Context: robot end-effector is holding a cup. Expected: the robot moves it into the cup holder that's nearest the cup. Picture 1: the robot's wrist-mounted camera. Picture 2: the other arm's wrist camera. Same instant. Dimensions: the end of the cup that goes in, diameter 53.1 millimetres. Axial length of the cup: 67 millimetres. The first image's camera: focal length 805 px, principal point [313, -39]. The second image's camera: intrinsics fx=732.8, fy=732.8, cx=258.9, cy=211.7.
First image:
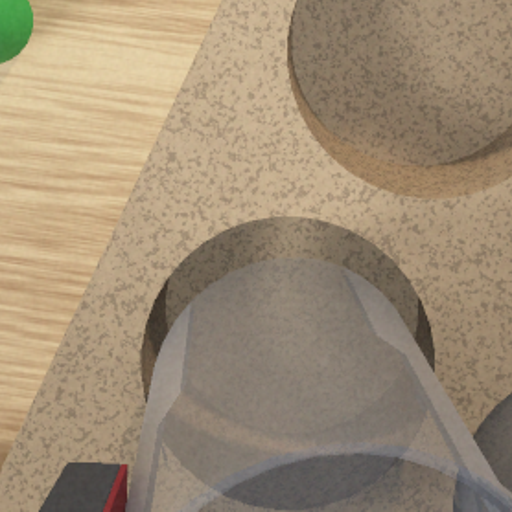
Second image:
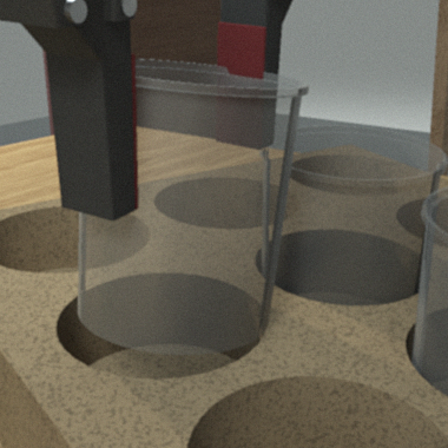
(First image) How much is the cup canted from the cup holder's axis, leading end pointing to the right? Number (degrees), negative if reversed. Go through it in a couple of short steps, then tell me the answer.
Leading end at [287, 392]
30 mm back along its center line: [304, 492]
If it were straight, that would be at [280, 492]
The difference has a component of 23.9 px to the right
At about 6.28 px/mm, that's 23.9 / 6.28 = 3.8 mm
Its back end leans asin(3.8 / 30) = 7° that way, so its leading end points to the left
=> -7
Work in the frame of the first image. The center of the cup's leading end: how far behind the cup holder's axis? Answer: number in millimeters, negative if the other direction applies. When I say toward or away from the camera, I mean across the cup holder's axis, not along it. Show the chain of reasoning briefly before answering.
The first image: leading end at [287, 392], cup holder at [287, 363]
The second image: leading end at [174, 311], cup holder at [163, 318]
Let g be the gap along the axis, d the offset away from the first image's camera, and s the offset to the right in the first image
s ≈ 0.3 mm
In the first image it looks 5.1 mm out along the axis: 0.44 g + 0.9 d = 5.1
In the second image it looks 1.9 mm out along the axis: 0.87 g - 0.32 d + 0.38 s = 1.9
Solving: g = 3.5 mm, d = 4.0 mm
=> 4.0
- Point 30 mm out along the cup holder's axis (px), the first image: [281, 453]
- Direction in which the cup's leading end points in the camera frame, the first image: [-0.12, 0.00, 0.99]
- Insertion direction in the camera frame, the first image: [0.01, 0.00, 1.00]
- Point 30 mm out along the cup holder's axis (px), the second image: [162, 221]
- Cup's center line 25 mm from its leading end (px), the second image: [181, 226]
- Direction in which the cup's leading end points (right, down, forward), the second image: [-0.11, 0.96, 0.26]
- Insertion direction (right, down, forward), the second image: [-0.04, 0.93, 0.37]
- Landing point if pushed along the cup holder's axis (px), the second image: [174, 322]
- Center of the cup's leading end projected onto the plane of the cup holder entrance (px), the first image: [288, 382]
